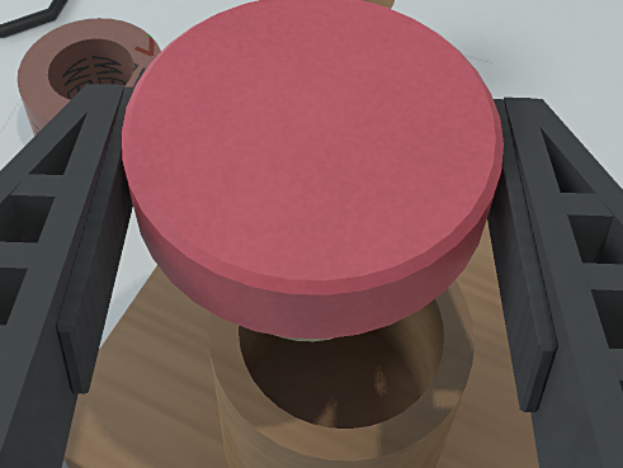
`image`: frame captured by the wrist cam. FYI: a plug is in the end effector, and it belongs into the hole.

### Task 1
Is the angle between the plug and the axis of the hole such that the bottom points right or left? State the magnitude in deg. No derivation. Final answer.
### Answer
0 degrees
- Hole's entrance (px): [341, 327]
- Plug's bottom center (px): [307, 263]
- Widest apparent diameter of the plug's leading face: 168 px
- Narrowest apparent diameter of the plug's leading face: 147 px
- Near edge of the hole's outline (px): [335, 428]
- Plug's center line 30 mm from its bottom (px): [312, 122]
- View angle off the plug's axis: 30 degrees
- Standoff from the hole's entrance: 18 mm
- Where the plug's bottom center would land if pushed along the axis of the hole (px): [305, 326]
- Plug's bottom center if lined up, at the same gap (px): [347, 264]
